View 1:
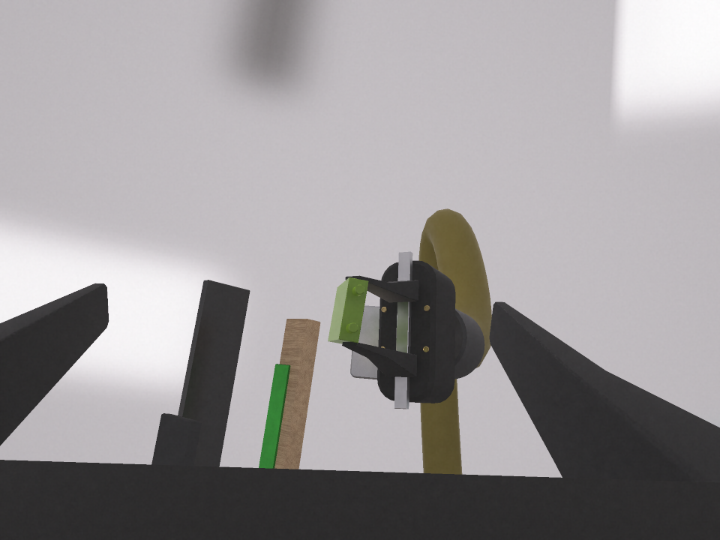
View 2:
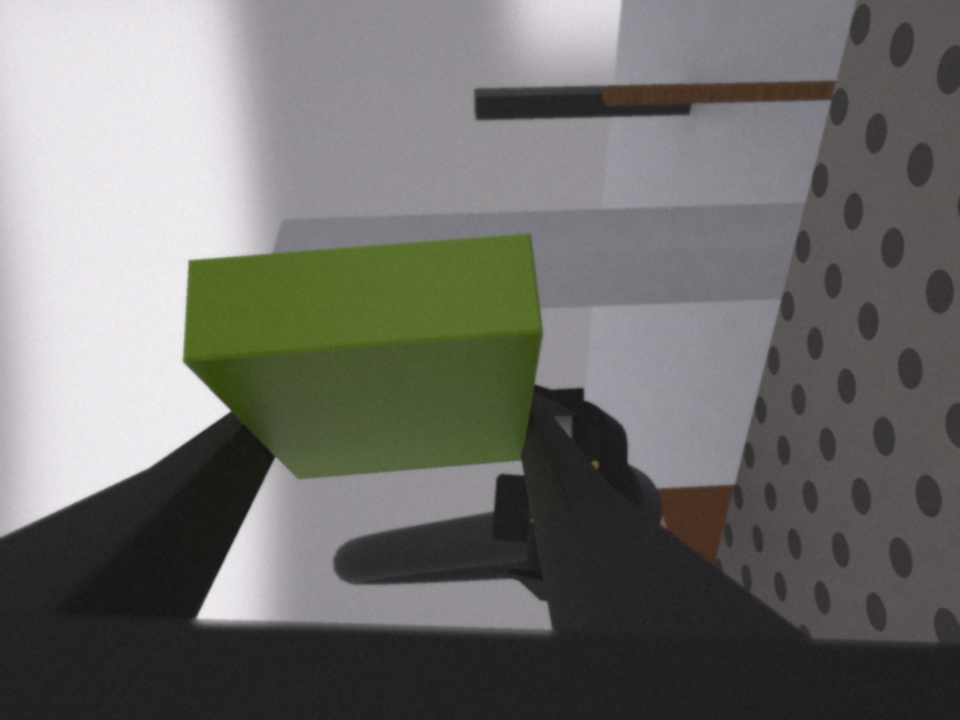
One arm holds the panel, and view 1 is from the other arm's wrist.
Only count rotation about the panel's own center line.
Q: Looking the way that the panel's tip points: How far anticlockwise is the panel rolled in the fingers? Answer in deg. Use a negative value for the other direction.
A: +6
